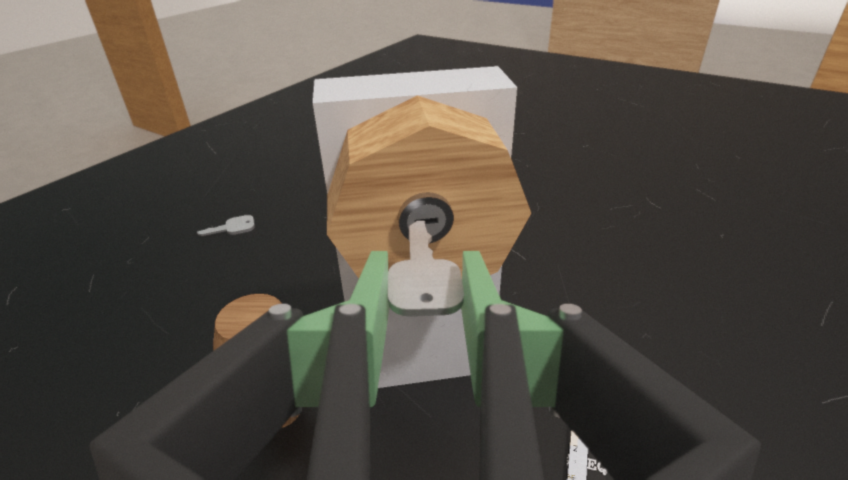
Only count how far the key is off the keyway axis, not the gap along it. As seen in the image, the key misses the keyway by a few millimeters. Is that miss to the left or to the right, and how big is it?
To the left, 2.2 mm
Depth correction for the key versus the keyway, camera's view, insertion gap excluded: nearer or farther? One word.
farther
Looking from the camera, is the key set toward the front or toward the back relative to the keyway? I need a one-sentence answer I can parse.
It is set toward the front.
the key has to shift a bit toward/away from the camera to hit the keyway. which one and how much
away, 3.2 mm
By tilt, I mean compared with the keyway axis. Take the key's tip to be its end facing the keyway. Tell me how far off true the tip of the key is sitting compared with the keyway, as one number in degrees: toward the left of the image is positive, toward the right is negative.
-6°
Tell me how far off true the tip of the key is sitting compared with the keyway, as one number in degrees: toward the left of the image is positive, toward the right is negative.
-6°
